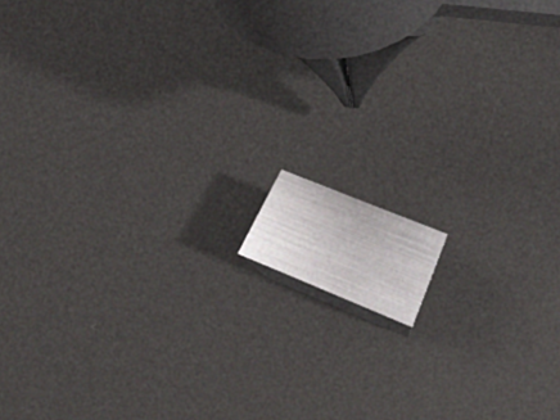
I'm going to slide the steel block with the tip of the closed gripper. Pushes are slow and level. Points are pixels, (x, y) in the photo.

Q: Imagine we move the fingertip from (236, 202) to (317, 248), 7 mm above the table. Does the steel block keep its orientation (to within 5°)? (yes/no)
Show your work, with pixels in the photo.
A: In the photo, it goes mostly right.
The center of mass is at (348, 258). Projected to the push's height, it's at (351, 266).
The push's line passes through the center of mass.
Pushing right, through the center of mass, slides it with almost no turn.
Answer: yes
